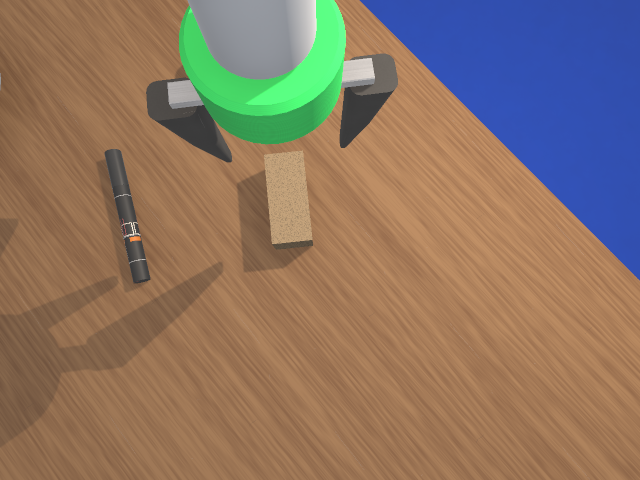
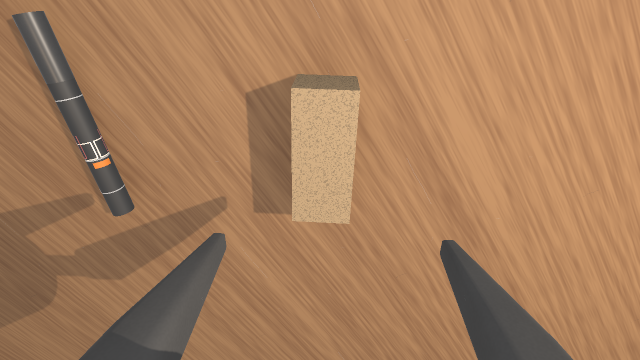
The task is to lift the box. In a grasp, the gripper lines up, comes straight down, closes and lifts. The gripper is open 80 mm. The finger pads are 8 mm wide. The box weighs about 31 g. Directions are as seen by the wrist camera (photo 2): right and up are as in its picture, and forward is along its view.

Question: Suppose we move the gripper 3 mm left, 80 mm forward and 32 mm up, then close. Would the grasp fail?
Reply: Yes.

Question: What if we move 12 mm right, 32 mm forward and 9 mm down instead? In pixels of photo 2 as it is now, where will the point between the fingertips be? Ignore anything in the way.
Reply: [354, 250]

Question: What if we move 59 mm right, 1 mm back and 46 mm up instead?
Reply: [492, 119]

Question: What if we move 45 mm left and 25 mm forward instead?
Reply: [229, 233]

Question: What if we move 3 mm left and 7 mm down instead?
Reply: [324, 262]

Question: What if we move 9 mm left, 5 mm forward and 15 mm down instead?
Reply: [308, 280]

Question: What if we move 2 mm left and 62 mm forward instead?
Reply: [323, 223]

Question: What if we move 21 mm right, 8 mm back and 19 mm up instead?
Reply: [394, 194]
